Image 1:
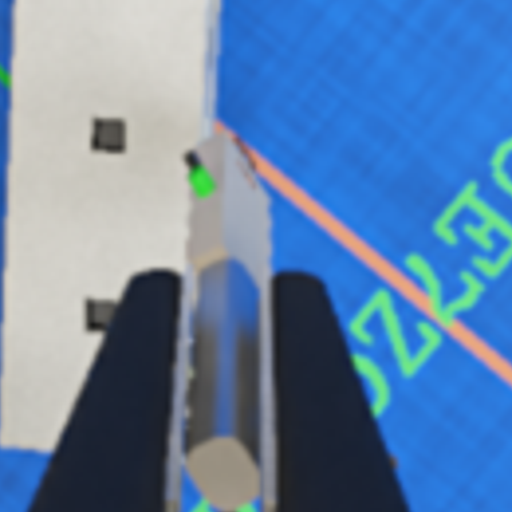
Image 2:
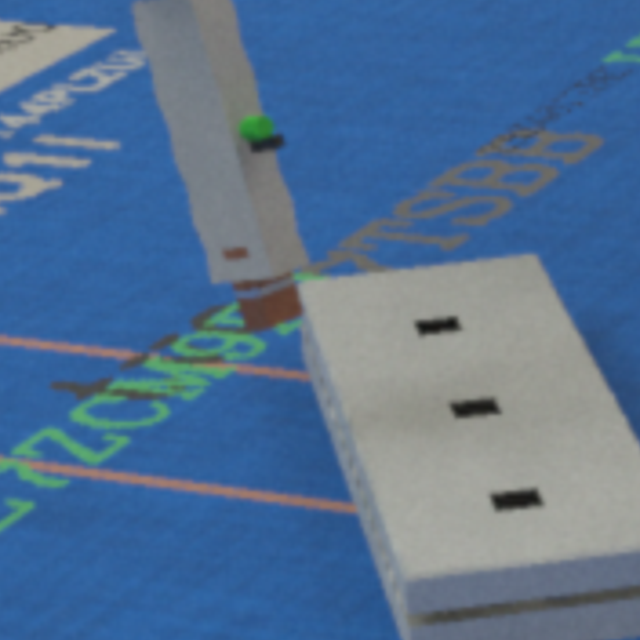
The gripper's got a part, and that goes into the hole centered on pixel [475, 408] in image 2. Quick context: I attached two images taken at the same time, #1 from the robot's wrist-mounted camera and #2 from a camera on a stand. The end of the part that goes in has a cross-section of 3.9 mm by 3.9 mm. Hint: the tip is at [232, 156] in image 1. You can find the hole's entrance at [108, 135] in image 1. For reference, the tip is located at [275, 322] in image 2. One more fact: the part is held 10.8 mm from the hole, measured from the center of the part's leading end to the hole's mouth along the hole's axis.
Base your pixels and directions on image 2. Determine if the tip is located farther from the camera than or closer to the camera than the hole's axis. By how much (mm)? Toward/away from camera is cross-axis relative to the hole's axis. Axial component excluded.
Closer, 2.8 mm

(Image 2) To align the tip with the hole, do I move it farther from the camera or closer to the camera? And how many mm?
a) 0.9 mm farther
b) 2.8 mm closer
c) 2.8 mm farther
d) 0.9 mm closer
c

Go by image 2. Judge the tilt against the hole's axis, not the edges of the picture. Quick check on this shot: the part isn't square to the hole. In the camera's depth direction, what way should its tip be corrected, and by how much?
Away from the camera, 11°

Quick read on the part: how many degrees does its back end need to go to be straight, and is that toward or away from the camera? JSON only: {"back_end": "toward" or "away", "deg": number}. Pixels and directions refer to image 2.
{"back_end": "toward", "deg": 11}

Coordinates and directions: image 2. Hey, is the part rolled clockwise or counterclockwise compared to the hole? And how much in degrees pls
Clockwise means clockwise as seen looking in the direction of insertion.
Unclear from this view: somewhere between 14 degrees counterclockwise and 44 degrees counterclockwise. A closer look or another angle would help.

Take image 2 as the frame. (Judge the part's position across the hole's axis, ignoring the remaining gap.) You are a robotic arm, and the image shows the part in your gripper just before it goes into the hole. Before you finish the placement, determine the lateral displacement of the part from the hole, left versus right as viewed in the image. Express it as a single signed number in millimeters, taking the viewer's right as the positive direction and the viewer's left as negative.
-17.3 mm

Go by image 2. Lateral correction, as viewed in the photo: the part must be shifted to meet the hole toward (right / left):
Right

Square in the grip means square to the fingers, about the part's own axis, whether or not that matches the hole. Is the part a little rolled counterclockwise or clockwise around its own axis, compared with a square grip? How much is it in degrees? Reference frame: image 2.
Can't tell exactly from this view: probably between 12 degrees counterclockwise and 41 degrees counterclockwise. I'd look again from closer, or from another side.

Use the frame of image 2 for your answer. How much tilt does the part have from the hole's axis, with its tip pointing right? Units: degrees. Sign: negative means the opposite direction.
12

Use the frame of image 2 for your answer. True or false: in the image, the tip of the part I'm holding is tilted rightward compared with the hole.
True

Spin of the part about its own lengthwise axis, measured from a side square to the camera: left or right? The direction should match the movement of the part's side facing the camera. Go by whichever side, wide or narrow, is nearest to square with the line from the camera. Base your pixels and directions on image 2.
Right

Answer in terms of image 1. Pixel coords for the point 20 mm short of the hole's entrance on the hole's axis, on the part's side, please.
[59, 170]

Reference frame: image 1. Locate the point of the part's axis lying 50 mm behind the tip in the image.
[226, 408]

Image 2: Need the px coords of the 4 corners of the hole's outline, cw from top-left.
[448, 402], [494, 397], [502, 413], [455, 419]

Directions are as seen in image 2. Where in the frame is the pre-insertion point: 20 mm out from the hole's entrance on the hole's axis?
[459, 199]

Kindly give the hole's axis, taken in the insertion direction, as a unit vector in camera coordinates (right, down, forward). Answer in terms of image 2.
[0.07, 0.96, 0.27]

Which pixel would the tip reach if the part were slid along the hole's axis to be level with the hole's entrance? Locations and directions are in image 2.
[285, 435]

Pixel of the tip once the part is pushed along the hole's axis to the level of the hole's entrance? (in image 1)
[248, 138]
